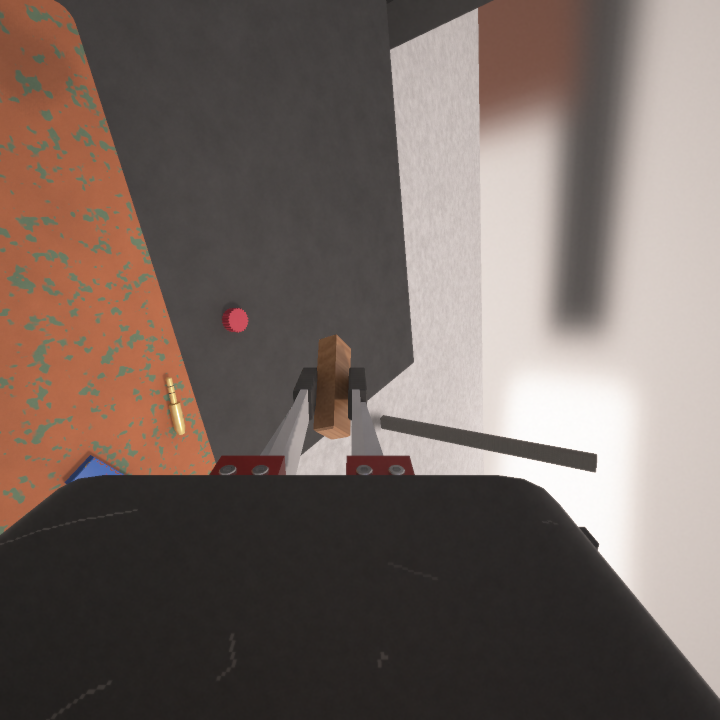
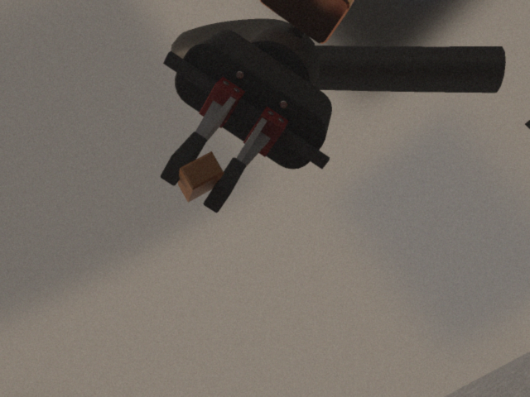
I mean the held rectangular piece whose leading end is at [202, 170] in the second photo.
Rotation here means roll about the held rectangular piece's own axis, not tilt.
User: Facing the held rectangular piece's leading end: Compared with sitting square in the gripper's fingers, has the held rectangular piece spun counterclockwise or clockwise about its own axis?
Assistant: Clockwise
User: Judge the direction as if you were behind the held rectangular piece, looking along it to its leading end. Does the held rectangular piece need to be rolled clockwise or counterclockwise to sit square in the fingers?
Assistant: Clockwise
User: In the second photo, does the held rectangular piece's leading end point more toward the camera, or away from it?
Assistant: Toward
